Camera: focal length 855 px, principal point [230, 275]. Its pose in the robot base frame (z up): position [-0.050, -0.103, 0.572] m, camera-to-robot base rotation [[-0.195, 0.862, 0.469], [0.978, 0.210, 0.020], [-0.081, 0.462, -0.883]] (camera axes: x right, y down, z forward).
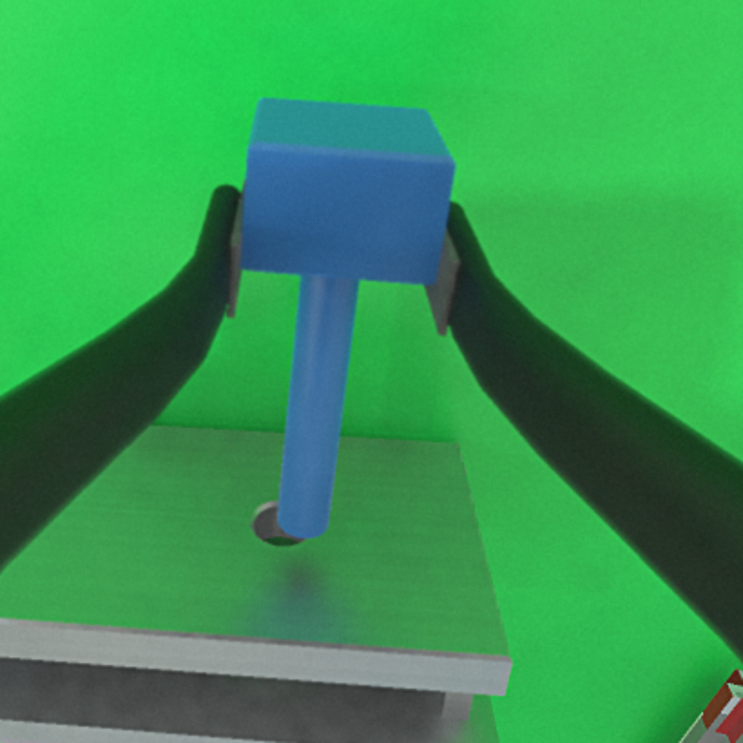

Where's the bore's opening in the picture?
[281, 522]
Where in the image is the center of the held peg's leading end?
[302, 520]
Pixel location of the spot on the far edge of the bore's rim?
[283, 503]
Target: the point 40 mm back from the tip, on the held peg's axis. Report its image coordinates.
[339, 191]
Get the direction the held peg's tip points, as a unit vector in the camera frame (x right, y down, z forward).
[-0.05, 0.90, 0.42]
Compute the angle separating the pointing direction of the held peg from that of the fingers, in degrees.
90°
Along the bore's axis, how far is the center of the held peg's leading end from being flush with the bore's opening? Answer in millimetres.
5 mm
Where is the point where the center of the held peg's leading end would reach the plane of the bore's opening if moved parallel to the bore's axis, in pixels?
[300, 552]
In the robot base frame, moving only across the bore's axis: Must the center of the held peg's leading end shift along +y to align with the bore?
No
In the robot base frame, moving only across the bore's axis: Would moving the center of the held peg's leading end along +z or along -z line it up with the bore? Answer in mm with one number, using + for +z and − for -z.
-5
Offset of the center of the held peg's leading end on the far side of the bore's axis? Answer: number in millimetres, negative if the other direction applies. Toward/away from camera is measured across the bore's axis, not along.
-5
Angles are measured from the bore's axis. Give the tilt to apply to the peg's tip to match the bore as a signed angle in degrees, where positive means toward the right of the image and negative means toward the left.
+2°
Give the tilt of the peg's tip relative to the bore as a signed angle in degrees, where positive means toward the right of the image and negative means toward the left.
-2°
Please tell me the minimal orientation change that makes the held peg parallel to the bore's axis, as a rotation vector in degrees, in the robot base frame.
[-1, 3, 2]
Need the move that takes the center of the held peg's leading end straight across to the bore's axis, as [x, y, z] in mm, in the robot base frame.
[0.4, -2.3, -4.6]
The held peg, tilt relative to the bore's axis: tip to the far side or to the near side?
Near side
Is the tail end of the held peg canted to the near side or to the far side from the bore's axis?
Far side
